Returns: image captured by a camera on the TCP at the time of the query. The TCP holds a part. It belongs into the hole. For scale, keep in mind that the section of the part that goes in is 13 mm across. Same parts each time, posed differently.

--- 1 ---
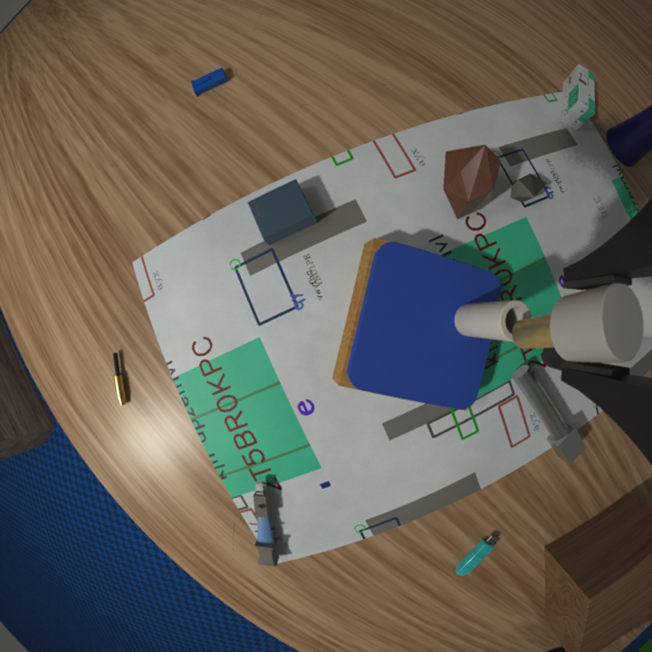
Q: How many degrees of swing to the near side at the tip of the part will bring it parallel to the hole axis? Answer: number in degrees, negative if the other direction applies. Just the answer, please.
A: 1
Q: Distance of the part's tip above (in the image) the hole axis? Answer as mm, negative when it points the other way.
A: -5.7

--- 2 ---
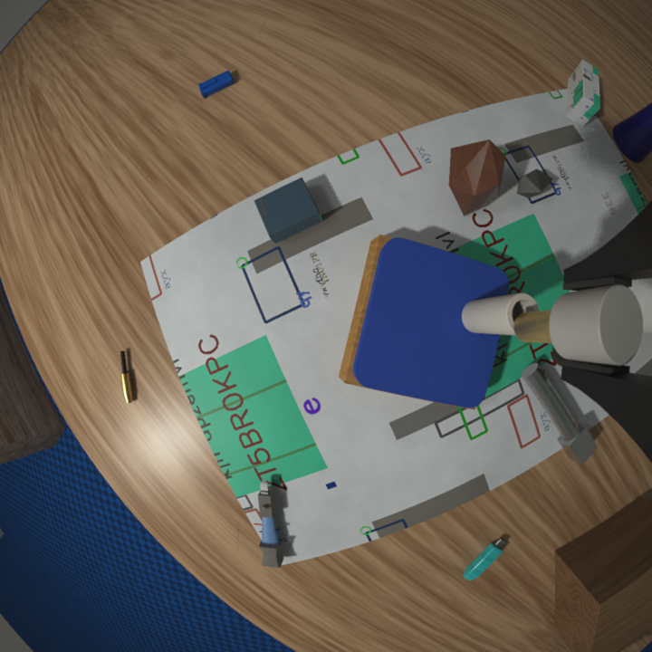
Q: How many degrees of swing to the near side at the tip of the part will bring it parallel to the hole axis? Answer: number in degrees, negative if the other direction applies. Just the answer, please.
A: 1
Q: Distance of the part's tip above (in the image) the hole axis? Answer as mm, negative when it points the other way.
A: -5.8

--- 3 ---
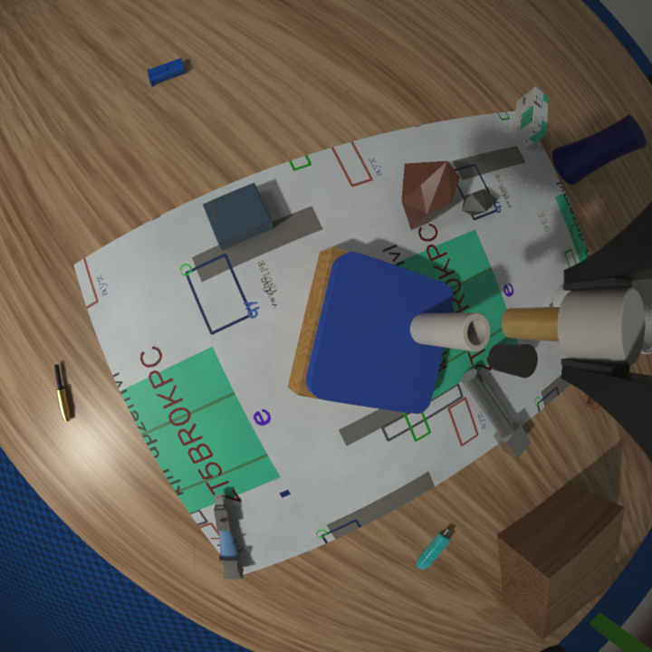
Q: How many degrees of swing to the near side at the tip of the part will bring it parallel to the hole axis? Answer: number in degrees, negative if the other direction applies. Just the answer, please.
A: 0
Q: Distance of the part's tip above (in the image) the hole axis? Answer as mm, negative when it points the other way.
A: 5.1

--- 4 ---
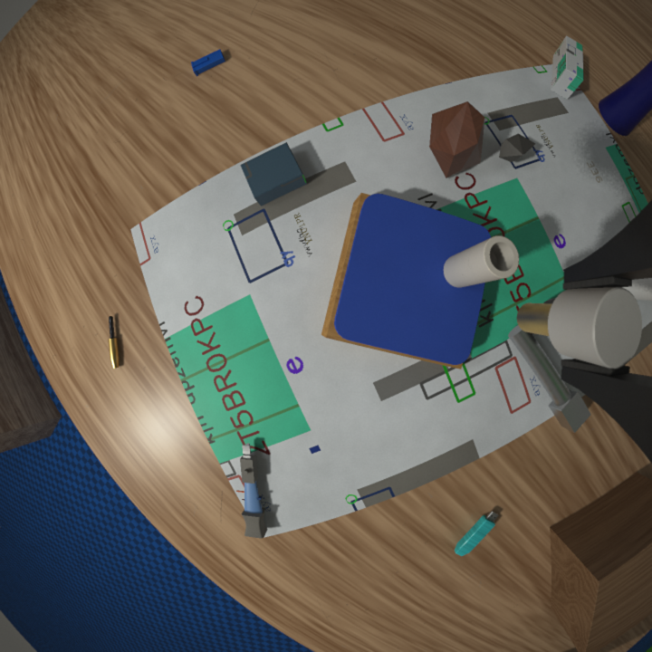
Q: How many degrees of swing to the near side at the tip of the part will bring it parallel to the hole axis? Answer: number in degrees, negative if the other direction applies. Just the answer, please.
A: 5
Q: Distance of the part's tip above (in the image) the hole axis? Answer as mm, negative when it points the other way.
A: -28.6
